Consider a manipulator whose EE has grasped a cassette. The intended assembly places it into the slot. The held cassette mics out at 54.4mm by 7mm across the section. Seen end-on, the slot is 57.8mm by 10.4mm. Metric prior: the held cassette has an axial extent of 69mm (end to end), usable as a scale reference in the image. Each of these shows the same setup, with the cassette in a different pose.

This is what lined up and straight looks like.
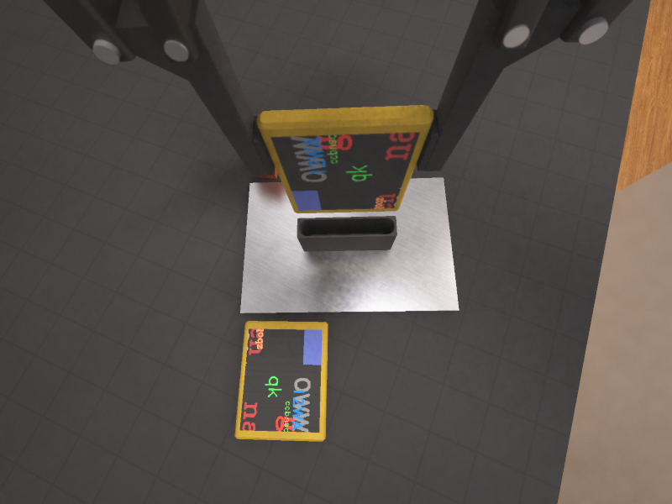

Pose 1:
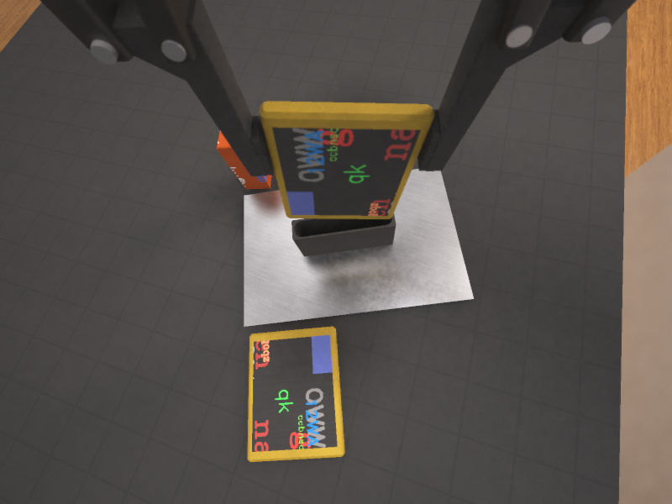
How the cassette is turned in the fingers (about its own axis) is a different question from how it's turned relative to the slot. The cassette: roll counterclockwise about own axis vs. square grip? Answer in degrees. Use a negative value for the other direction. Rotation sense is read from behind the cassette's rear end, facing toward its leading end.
0
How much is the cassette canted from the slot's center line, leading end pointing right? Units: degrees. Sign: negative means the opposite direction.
-8
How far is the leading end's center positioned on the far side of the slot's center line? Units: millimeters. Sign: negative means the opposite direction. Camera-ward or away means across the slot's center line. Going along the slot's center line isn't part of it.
-5
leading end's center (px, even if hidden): [339, 213]
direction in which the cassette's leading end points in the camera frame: [-0.03, 0.36, 0.93]

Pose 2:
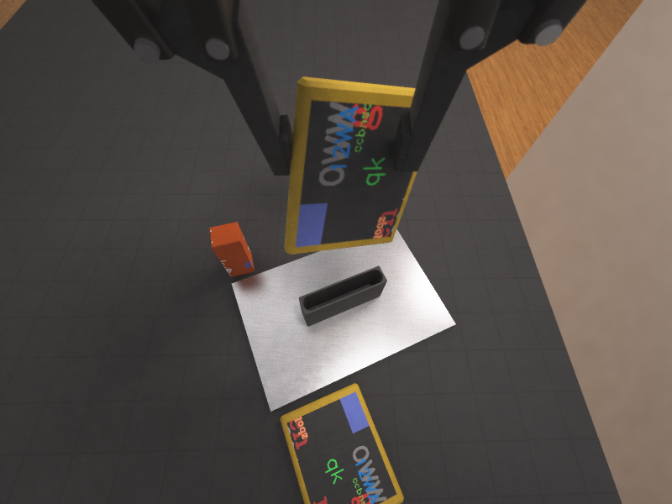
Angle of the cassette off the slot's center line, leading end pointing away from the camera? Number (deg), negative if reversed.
-23
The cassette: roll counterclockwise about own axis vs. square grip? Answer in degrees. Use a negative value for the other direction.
22
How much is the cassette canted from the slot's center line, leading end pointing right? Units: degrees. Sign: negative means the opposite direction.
-5
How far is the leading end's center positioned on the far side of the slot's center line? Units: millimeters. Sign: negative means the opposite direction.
-5
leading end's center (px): [341, 245]
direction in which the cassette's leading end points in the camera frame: [-0.16, 0.76, 0.63]

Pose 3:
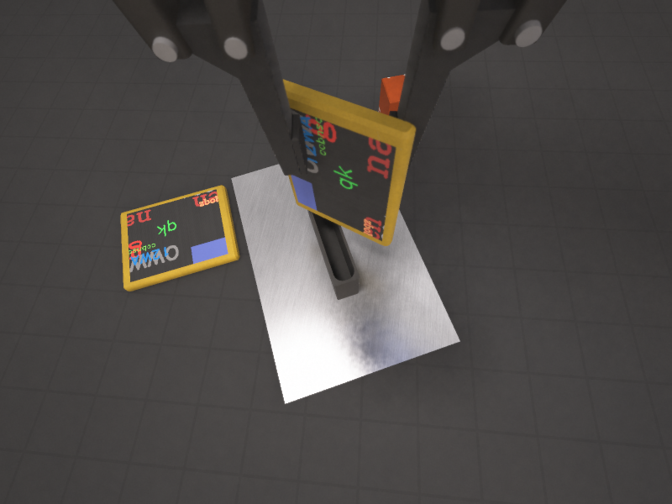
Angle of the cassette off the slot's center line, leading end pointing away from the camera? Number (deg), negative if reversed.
-6
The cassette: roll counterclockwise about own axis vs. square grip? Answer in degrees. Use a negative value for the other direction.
-31
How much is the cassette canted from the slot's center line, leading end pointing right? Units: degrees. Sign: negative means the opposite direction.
0
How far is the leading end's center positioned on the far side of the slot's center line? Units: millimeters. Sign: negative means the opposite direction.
2
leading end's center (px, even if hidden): [342, 221]
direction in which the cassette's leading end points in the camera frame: [0.06, 0.45, 0.89]

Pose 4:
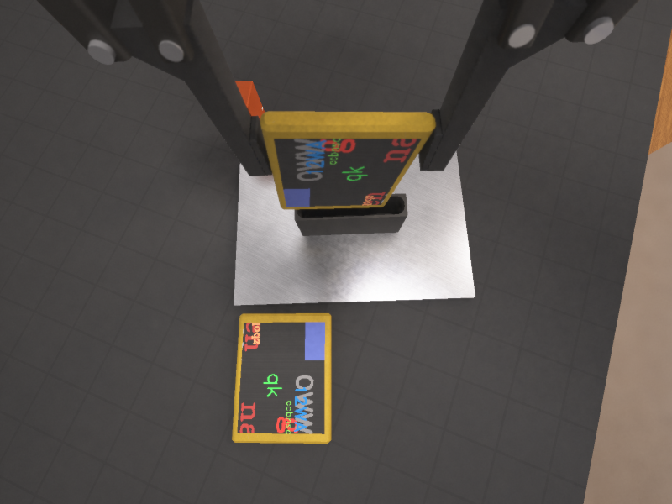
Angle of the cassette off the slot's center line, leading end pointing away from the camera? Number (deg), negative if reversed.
0
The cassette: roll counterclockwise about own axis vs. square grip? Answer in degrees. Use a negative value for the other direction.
3
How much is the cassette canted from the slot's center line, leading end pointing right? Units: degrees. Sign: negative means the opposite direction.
-7
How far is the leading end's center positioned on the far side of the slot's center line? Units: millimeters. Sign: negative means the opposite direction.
0
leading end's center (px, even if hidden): [333, 203]
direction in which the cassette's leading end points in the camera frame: [-0.09, 0.22, 0.97]

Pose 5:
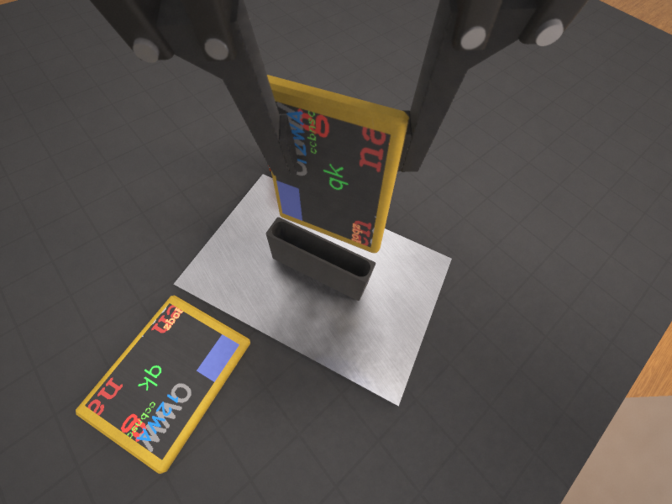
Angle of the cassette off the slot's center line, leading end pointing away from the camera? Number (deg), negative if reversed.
-8
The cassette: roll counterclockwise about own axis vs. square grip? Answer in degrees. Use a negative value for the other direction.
-26
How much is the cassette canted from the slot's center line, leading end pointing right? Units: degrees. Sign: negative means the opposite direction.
3
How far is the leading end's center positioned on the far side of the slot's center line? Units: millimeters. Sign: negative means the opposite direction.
2
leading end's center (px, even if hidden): [328, 231]
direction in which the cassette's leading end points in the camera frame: [-0.01, 0.58, 0.81]

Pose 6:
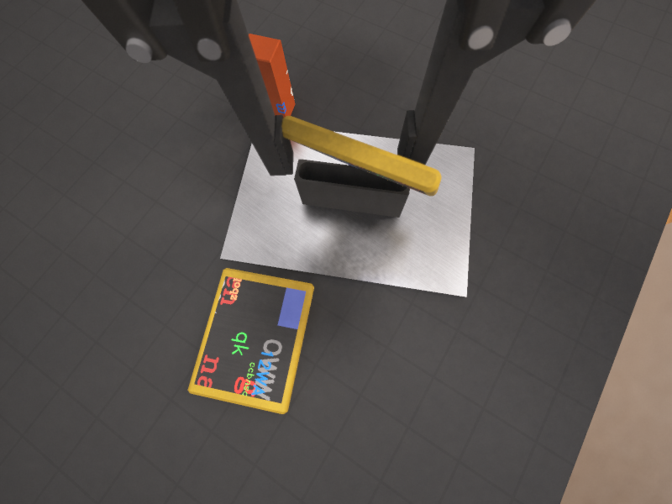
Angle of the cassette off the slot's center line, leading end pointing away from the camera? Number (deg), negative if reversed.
27
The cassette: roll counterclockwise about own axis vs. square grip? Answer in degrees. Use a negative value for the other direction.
-23
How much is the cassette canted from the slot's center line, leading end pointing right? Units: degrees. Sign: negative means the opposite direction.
12
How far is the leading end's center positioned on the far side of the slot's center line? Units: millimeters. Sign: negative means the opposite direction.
3
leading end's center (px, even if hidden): [386, 172]
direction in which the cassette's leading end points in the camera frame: [0.30, -0.15, 0.94]
